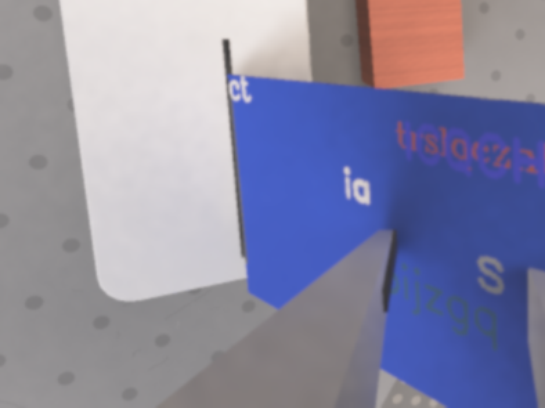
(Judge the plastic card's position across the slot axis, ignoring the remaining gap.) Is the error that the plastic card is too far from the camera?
Yes
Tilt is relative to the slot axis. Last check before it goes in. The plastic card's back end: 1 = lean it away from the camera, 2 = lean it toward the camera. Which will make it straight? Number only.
1
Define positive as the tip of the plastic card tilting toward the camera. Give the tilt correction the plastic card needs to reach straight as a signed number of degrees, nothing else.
4.1
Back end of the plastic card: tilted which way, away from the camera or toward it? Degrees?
Toward the camera, 4.1°
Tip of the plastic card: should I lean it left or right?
Right.
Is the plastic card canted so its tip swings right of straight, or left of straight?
Left
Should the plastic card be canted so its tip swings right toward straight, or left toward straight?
Right
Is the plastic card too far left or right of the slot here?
right
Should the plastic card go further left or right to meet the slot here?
left
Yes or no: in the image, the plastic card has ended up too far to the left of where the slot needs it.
No
